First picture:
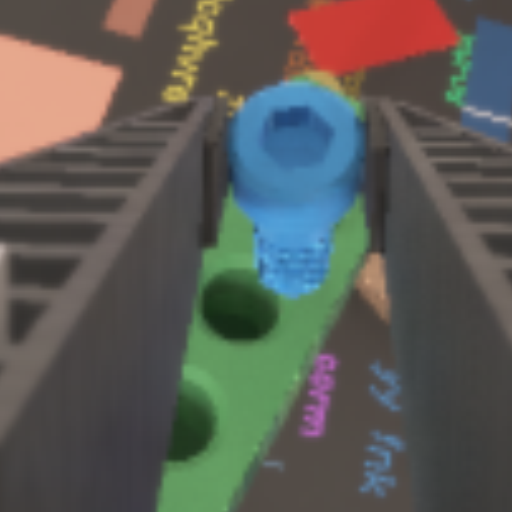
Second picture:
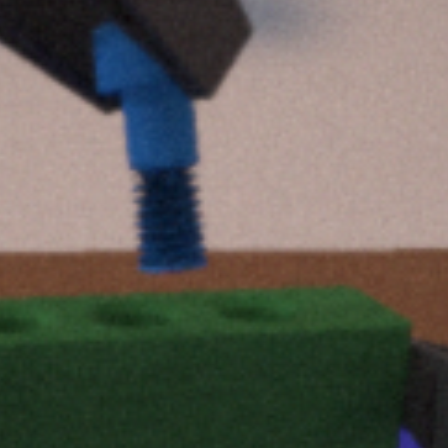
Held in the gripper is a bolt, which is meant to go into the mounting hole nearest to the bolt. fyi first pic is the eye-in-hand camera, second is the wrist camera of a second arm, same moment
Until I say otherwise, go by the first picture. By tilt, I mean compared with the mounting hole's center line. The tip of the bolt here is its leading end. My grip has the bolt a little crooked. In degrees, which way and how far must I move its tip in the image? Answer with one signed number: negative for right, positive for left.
7°
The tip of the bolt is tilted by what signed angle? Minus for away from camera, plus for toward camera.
-4°
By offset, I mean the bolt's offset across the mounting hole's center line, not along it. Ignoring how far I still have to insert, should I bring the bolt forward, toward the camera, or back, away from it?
I should bring it forward.
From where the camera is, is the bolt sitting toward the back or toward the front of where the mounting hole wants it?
back
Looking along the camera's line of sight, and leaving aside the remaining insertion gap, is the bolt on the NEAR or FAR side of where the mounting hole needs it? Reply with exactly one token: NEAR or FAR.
FAR
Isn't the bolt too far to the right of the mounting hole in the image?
Yes
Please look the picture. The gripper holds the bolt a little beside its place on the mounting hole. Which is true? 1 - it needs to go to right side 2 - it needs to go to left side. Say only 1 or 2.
2
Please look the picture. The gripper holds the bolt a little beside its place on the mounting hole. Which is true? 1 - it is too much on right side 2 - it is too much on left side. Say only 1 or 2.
1
